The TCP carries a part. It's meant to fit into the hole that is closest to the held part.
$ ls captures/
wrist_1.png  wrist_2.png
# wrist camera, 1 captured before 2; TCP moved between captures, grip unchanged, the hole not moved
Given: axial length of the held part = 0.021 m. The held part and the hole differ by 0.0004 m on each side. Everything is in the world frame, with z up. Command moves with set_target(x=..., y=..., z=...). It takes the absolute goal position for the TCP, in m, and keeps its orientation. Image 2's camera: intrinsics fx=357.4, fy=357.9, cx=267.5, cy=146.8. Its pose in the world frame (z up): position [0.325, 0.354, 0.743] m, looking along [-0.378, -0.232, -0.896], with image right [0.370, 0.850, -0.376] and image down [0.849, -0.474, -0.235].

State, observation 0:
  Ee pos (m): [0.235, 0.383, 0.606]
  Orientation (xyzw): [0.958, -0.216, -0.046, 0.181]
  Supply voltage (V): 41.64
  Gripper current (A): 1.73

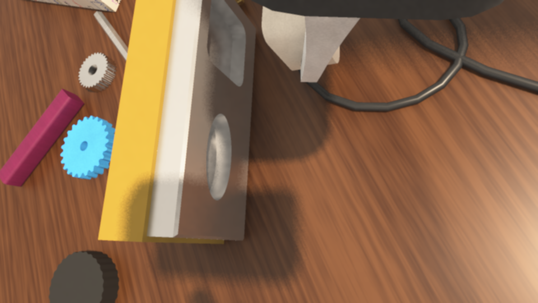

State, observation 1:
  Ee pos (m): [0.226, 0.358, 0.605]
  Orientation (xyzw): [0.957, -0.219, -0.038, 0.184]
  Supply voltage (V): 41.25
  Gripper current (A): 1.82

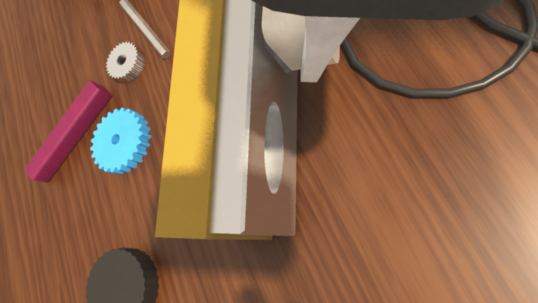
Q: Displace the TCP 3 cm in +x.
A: set_target(x=0.256, y=0.358, z=0.605)
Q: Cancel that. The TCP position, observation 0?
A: [0.235, 0.383, 0.606]
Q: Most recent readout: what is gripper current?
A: 1.82 A
